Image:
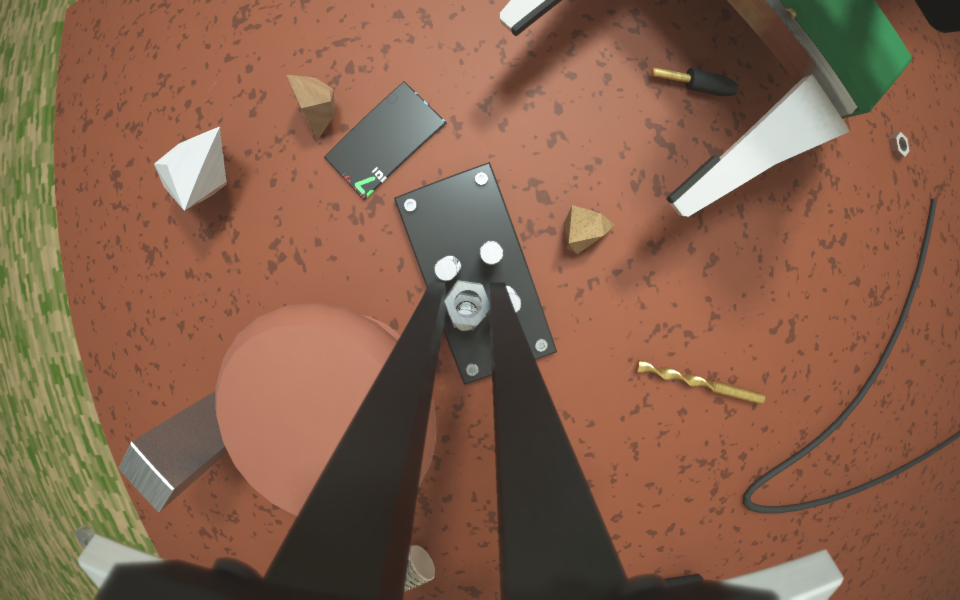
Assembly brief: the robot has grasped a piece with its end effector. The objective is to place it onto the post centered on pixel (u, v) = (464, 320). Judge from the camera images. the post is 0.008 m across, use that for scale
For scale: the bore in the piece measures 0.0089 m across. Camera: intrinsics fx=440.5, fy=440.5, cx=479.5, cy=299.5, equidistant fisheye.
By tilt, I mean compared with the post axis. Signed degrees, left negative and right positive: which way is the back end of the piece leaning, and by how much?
+6°

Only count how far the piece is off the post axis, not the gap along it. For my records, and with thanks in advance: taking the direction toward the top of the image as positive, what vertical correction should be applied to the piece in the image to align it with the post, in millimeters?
-7.4 mm

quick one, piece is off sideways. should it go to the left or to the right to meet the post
to the left

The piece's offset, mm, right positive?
1.0 mm
